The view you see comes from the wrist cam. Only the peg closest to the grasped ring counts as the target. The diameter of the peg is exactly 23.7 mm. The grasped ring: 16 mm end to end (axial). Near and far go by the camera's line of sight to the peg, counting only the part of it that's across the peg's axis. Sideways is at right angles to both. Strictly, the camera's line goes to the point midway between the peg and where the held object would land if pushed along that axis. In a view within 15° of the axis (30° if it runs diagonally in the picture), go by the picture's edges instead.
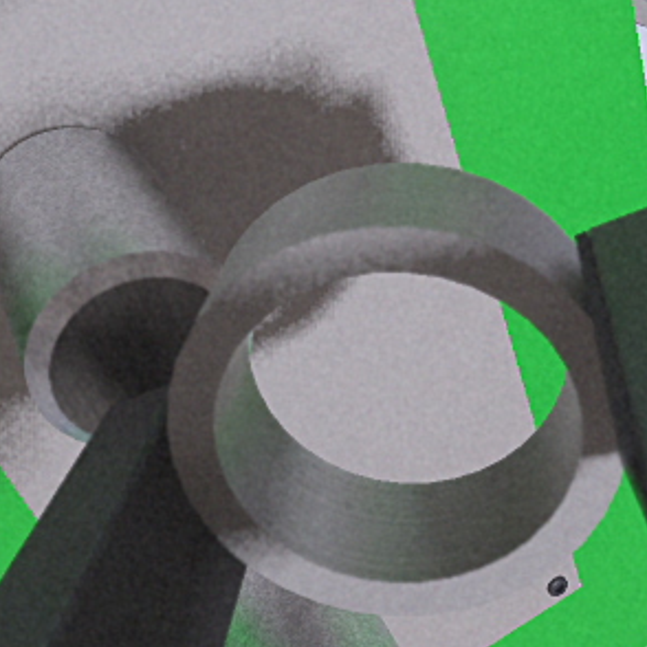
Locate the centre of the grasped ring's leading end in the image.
[408, 351]
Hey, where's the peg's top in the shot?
[148, 362]
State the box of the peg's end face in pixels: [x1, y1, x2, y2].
[48, 277, 240, 442]
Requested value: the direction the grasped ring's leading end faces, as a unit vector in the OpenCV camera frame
[0.00, -0.42, 0.91]
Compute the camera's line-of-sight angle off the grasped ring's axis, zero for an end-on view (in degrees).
29°
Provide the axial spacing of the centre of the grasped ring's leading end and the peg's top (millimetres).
13.1 mm
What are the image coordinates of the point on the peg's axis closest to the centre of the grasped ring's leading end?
[181, 428]
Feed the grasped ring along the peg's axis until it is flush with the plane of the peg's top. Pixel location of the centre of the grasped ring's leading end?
[359, 296]
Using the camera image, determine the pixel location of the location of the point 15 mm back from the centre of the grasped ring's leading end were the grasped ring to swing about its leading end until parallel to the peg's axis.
[476, 427]
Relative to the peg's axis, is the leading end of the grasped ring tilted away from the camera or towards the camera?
away
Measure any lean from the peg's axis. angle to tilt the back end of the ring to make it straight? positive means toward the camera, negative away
-15°
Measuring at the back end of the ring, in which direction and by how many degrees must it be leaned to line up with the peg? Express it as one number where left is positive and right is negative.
-24°
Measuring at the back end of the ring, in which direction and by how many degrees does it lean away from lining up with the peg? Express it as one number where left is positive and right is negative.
+24°
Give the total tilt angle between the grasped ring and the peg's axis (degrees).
28°
